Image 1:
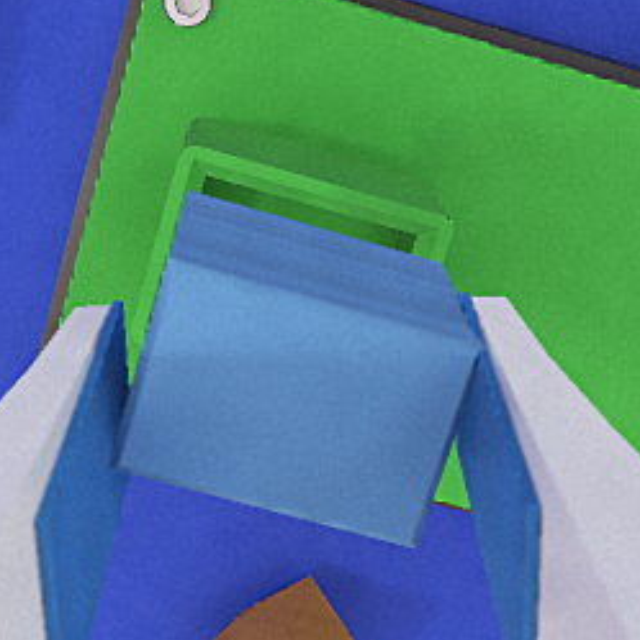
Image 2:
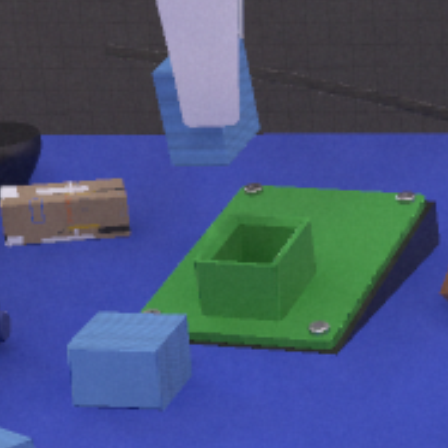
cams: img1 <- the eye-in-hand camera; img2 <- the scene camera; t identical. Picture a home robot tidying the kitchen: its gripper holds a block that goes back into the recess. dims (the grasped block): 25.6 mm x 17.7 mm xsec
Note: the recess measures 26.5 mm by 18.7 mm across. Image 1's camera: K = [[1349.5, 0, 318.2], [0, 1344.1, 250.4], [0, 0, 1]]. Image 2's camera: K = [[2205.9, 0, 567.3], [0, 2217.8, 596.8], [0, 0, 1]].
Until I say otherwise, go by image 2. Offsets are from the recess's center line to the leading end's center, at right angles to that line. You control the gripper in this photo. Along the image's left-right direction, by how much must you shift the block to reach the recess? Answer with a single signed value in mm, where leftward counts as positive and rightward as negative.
-6.6 mm
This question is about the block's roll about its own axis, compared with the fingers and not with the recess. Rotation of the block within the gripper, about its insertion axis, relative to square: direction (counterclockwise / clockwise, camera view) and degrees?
clockwise, 18°
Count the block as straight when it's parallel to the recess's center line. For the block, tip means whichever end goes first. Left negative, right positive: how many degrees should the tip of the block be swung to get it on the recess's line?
-3°
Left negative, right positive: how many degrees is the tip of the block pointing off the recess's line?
3°
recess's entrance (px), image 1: x=290, y=281
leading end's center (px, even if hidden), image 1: x=289, y=309
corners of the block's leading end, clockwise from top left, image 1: x=193, y=198, x=429, y=266, x=380, y=415, x=149, y=351
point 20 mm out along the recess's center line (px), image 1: x=291, y=339
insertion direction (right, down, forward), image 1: [-0.02, -0.29, 0.96]
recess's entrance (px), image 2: x=252, y=238
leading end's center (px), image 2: x=217, y=149
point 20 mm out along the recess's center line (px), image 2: x=243, y=176
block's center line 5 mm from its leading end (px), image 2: x=213, y=132
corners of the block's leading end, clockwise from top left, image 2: x=206, y=132, x=257, y=132, x=228, y=166, x=176, y=166
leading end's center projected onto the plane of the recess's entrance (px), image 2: x=230, y=240
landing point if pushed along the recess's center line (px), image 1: x=288, y=228
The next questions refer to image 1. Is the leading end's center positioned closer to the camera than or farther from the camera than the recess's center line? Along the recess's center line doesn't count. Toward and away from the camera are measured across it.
closer
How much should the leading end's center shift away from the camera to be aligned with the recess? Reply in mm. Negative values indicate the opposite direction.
6.6
